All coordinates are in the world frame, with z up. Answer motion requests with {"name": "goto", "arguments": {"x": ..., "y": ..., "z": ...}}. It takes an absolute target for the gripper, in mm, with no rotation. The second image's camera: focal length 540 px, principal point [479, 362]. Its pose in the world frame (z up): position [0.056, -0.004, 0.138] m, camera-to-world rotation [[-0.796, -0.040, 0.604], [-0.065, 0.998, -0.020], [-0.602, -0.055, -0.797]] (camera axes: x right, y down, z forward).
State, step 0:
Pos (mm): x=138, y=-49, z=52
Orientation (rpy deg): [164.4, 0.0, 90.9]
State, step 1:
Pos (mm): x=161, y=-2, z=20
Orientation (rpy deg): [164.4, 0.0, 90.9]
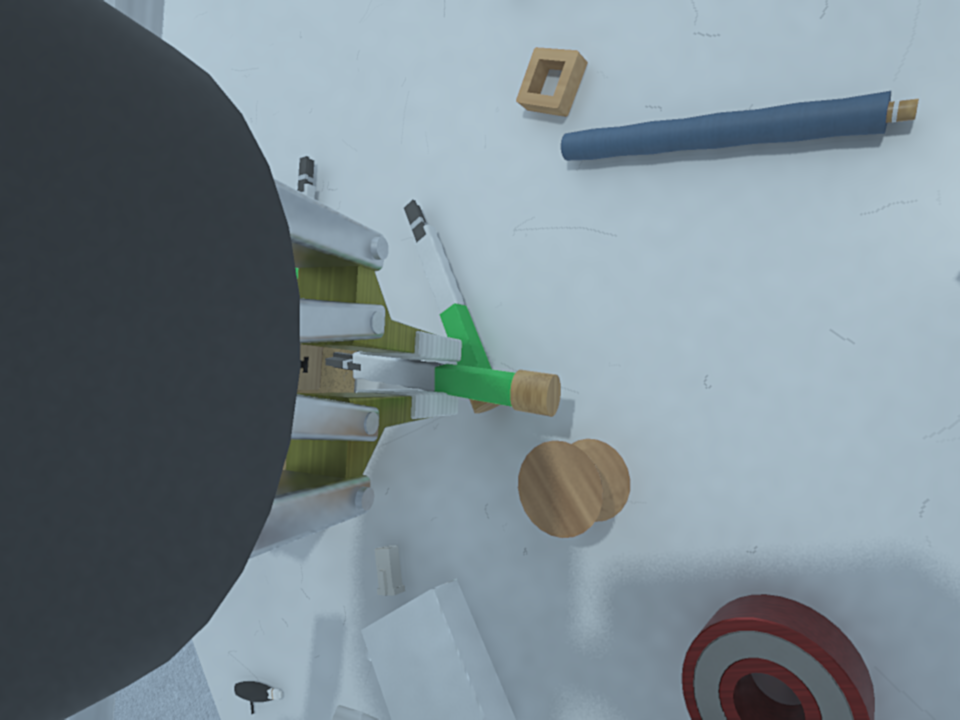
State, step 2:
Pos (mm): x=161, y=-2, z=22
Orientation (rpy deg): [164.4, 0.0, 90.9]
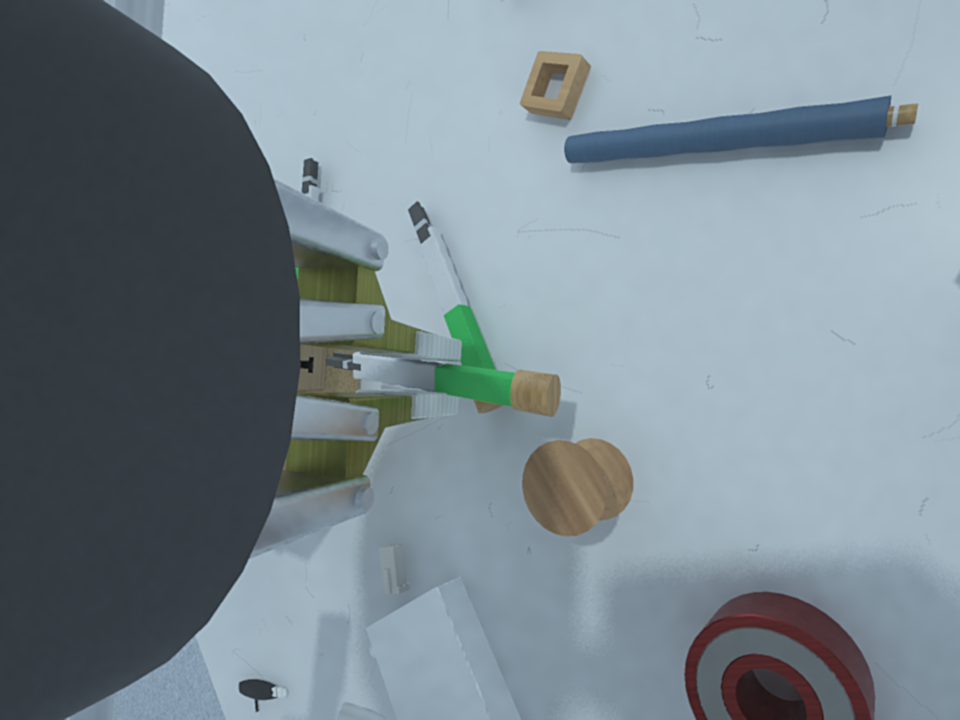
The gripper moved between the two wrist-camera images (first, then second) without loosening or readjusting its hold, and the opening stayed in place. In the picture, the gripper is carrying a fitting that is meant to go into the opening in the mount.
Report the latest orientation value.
[164.4, 0.0, 90.9]
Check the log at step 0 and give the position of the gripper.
x=138, y=-49, z=52
